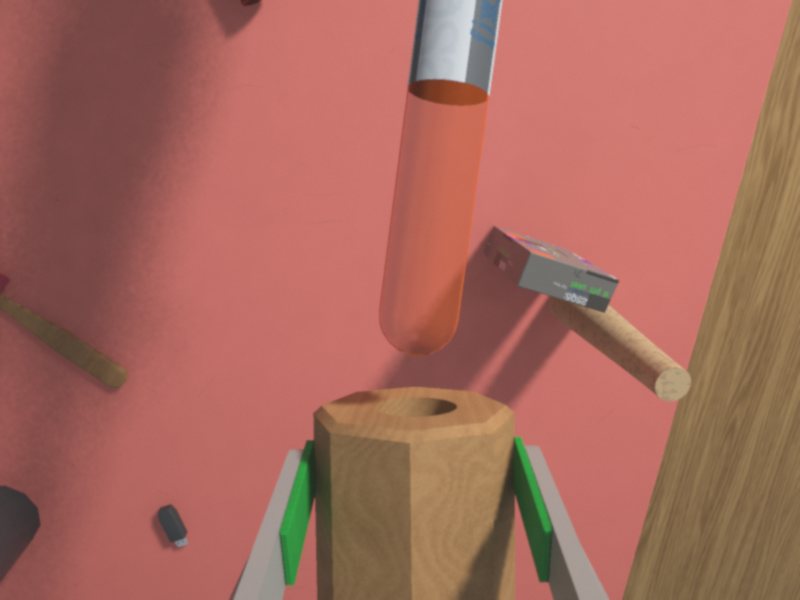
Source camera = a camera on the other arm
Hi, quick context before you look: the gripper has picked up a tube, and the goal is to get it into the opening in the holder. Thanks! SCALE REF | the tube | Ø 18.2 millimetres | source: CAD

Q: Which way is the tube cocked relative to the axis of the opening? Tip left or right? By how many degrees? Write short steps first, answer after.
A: Tip at (413, 354)
50 mm back along its center line: (442, 133)
If it were straight, that would be at (410, 131)
The difference has a component of 32.0 px right
At about 4.49 px/mm, that's 32.0 / 4.49 = 7.1 mm
Its tail end leans asin(7.1 / 50) = 8° that way, so its tip points left
So: 8° left

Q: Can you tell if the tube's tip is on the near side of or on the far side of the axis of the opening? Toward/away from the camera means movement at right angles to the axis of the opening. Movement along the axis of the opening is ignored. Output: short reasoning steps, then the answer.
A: Tip at (413, 354), opening at (415, 406)
Gap along the axis ≈ 13.3 mm
Pushed straight in, it lands at (413, 412)
Its miss has a component of 5.7 px to the near side
Scale that way ≈ 1.03 px/mm
Offset = 5.7 / 1.03 = 5.5 mm
So: Near side
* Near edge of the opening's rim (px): (416, 416)
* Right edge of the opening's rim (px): (457, 406)
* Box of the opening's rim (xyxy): [374, 397, 457, 416]
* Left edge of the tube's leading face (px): (405, 353)
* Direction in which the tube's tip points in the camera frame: [-0.13, 0.99, 0.06]
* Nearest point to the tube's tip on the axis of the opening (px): (415, 350)
